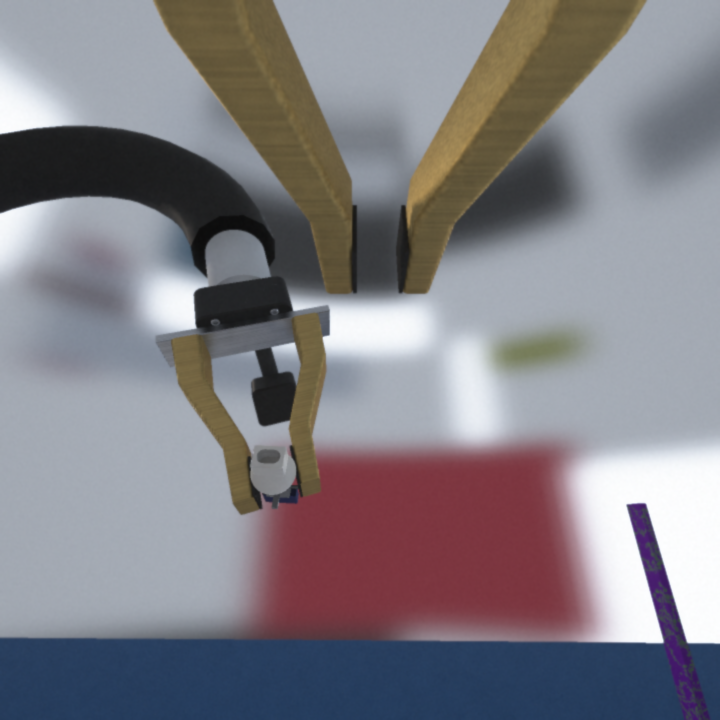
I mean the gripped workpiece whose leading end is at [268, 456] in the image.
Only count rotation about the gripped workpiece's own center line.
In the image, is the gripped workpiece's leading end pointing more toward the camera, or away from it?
toward
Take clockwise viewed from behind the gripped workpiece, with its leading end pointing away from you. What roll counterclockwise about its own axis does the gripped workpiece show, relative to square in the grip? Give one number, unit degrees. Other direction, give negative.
+20
